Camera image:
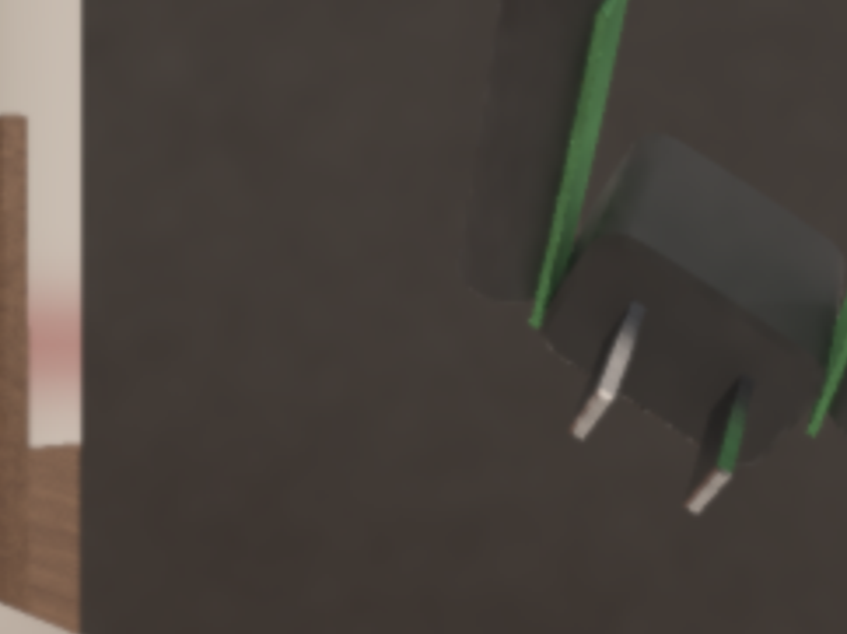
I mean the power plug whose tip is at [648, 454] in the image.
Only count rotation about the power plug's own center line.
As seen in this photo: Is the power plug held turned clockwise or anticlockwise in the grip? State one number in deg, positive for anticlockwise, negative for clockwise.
-15

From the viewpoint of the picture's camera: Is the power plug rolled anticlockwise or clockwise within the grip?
Clockwise

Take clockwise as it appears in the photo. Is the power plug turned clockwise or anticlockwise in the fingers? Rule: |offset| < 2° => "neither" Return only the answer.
Clockwise

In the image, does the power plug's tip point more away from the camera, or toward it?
Toward
